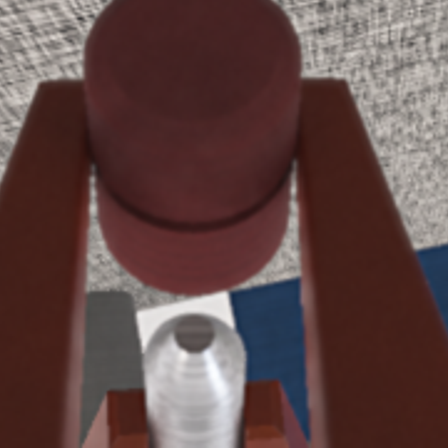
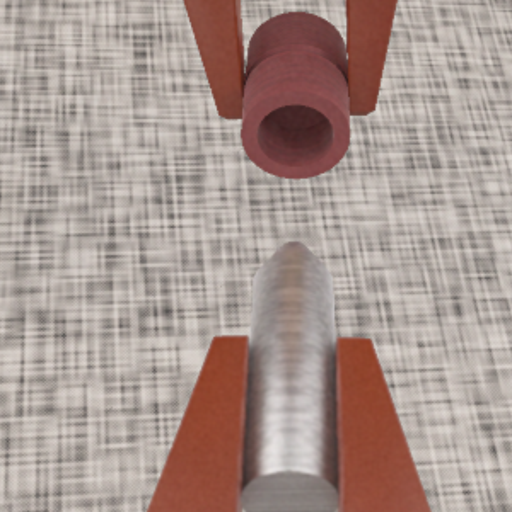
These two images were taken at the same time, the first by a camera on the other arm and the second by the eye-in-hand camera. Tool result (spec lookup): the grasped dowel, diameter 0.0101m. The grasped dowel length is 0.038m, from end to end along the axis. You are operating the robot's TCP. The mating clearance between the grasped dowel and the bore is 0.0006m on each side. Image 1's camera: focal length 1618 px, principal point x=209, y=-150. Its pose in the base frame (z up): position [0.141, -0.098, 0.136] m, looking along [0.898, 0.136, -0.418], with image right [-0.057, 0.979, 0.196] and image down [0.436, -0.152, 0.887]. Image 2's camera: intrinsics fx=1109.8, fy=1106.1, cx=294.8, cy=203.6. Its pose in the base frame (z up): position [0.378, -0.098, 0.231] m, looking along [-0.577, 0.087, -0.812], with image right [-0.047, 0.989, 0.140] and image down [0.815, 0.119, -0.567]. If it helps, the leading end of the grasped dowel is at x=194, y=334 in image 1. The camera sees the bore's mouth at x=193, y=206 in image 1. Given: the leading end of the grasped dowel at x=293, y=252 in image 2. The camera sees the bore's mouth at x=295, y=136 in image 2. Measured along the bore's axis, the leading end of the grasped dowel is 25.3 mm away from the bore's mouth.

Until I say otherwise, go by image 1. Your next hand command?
It's lined up and straight, so guide it straight in.
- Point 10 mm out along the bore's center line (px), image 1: x=193, y=260
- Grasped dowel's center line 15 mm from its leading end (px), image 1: x=194, y=396
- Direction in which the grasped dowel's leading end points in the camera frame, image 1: [0.00, -0.65, -0.76]
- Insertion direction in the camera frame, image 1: [0.00, -0.65, -0.76]
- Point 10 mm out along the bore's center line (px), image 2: x=294, y=178
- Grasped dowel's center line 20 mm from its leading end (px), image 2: x=292, y=369
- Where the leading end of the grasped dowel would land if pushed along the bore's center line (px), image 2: x=295, y=136
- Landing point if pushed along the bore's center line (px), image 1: x=193, y=206
